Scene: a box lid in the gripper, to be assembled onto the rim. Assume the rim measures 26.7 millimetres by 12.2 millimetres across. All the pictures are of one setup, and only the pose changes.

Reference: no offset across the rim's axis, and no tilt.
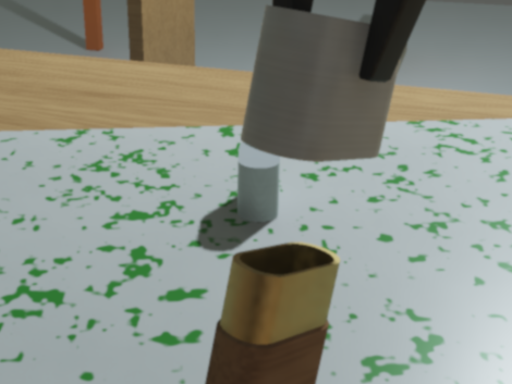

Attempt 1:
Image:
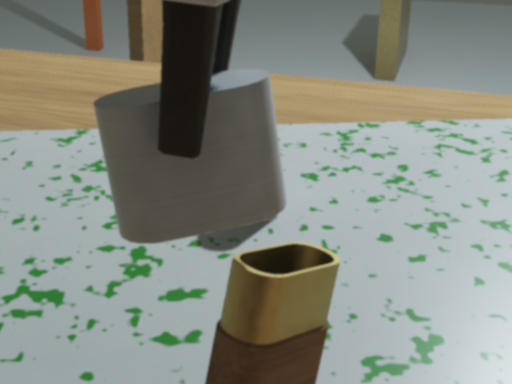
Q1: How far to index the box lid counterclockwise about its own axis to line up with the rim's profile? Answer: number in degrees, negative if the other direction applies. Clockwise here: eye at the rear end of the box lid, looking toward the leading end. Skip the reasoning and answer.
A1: 35
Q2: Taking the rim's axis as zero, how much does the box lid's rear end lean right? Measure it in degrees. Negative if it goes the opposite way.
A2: -18
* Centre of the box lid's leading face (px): [203, 216]

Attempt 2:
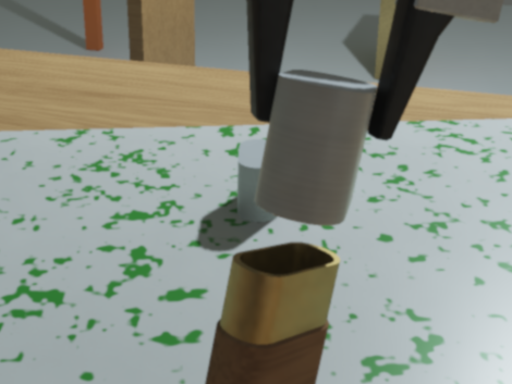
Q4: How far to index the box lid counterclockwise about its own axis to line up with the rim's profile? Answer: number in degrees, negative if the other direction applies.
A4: -29
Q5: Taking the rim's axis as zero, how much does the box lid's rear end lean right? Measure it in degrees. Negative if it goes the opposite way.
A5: 0
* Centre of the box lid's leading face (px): [304, 201]

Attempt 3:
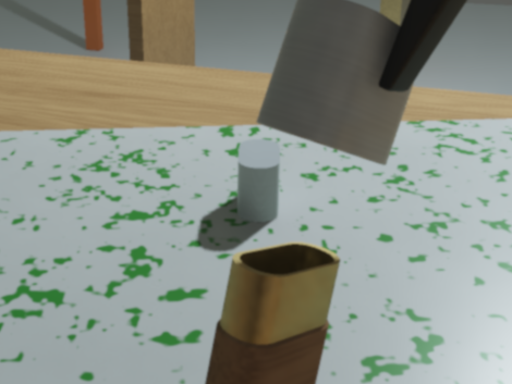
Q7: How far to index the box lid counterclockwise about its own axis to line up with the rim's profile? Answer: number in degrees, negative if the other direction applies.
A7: 0
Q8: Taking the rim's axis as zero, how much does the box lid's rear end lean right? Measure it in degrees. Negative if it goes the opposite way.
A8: 7
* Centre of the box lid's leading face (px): [322, 145]

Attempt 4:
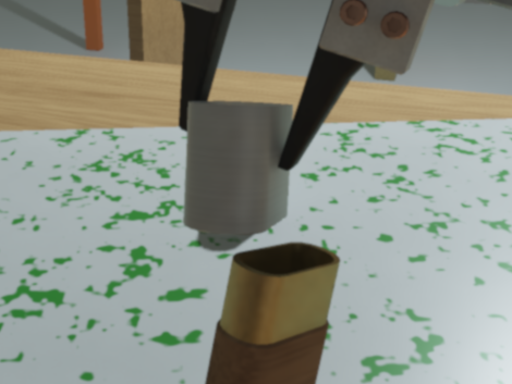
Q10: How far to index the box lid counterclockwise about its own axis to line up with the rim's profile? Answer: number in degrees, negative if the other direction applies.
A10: -25
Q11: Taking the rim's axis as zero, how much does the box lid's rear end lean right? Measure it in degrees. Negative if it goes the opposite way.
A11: -8
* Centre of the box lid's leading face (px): [237, 219]

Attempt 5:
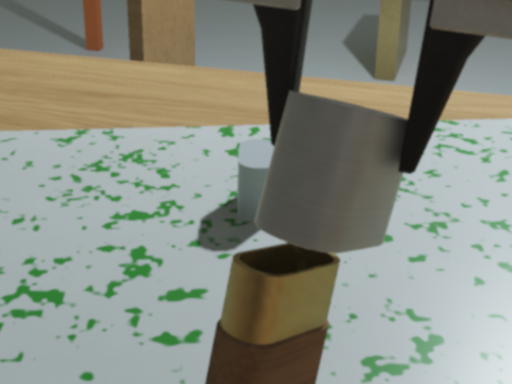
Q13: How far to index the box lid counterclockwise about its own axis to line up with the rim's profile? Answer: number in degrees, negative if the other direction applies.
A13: -7
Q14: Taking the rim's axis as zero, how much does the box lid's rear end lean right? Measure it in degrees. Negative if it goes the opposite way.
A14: 3
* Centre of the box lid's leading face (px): [320, 233]

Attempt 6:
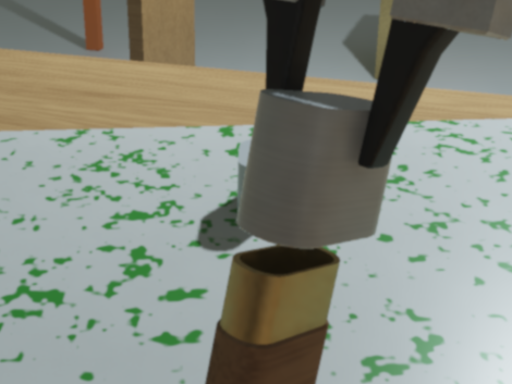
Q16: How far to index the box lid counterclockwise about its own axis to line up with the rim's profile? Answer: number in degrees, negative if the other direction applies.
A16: 1
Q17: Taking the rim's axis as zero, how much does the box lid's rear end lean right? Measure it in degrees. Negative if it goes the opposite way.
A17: -1
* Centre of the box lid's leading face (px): [308, 227]
